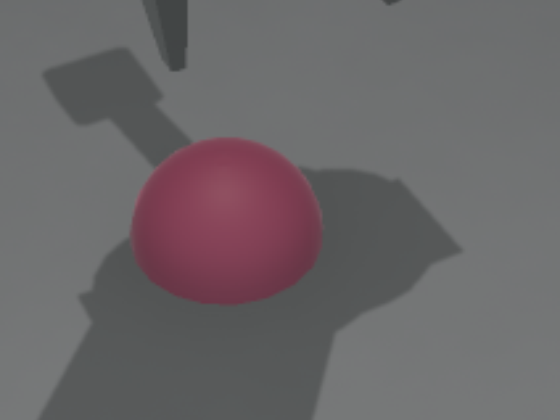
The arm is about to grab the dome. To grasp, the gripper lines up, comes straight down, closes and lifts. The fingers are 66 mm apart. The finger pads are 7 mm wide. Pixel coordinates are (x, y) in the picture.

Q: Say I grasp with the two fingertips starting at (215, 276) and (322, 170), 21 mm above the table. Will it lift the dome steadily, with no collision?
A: No
